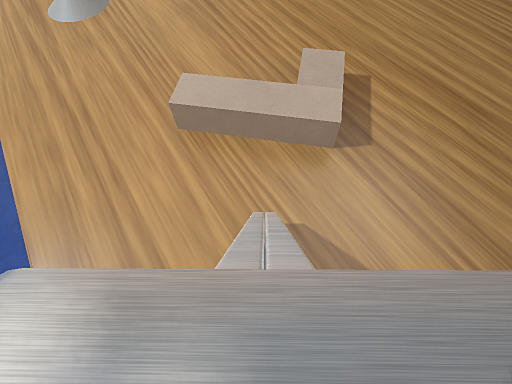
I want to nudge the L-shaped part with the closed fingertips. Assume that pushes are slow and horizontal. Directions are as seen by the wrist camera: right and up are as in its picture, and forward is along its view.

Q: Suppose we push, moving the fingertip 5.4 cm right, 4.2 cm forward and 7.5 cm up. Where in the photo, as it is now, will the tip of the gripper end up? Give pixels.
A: (350, 93)

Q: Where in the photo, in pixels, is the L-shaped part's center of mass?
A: (274, 102)

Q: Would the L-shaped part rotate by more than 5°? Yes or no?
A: Yes

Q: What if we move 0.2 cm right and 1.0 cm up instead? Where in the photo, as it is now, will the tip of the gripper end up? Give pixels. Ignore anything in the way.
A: (268, 200)

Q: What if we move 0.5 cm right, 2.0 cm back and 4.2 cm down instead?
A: (277, 333)
